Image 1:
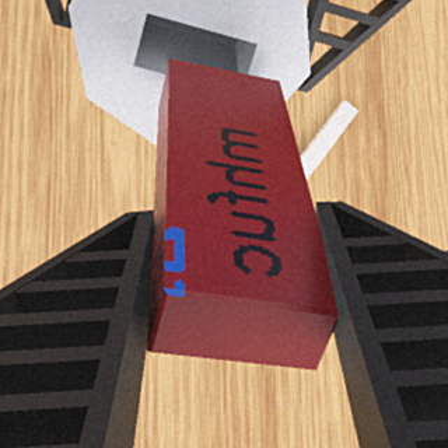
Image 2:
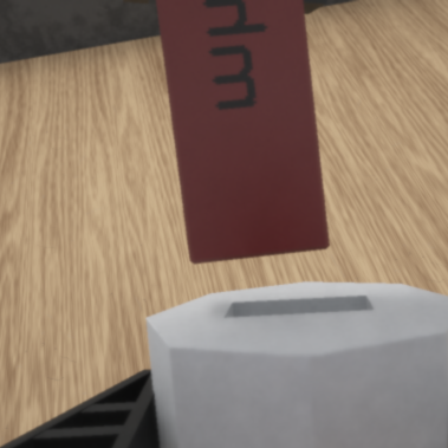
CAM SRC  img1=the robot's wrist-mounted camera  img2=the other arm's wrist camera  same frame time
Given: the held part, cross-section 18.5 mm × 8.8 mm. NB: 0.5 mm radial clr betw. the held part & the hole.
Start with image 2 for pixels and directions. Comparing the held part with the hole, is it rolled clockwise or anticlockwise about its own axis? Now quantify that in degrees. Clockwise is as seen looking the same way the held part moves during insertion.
3° anticlockwise
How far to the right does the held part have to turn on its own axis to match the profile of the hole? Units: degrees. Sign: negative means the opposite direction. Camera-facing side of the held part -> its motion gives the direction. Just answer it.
-3
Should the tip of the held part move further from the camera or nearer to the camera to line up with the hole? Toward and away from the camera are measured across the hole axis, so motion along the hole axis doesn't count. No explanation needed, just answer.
Nearer
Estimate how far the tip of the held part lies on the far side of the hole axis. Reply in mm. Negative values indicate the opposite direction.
3
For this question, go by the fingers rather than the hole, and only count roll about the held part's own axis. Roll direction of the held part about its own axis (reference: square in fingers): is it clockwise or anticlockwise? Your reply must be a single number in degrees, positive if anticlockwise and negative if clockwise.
-16
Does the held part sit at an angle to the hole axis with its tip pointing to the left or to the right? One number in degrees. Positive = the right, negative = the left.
3
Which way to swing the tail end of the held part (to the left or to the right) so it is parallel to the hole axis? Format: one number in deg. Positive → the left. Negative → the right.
-3
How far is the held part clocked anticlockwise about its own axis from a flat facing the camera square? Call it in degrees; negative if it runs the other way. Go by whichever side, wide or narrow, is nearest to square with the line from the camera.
-1
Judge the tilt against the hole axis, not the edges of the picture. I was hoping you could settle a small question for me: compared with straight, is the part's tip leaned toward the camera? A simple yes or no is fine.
Yes
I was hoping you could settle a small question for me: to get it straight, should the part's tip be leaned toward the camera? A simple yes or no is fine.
No
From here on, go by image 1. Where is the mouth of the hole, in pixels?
(195, 55)
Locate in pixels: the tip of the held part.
(219, 92)
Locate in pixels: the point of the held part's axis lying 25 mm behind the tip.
(228, 177)
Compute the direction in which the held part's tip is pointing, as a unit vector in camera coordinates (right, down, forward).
[-0.10, -0.49, 0.86]
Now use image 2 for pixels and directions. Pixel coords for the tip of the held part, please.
(261, 255)
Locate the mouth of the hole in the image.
(299, 305)
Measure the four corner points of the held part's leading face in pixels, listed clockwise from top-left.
(194, 264), (201, 261), (321, 248), (326, 249)
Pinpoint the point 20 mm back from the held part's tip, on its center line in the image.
(244, 109)
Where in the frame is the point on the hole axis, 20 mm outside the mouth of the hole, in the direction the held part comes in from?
(291, 156)
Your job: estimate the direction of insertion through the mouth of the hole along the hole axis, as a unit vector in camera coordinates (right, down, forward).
[0.05, 0.98, 0.18]
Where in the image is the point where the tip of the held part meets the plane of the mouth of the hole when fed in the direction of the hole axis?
(264, 303)
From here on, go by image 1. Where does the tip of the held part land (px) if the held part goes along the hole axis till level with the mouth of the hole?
(218, 77)
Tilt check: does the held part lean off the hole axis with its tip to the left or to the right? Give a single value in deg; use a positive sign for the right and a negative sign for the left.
-2
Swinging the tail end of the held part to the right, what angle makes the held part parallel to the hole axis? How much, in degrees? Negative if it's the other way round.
-2
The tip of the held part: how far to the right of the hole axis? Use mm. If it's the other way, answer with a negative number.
4
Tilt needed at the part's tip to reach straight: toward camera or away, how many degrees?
Away, 6°
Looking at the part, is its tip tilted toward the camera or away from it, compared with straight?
toward
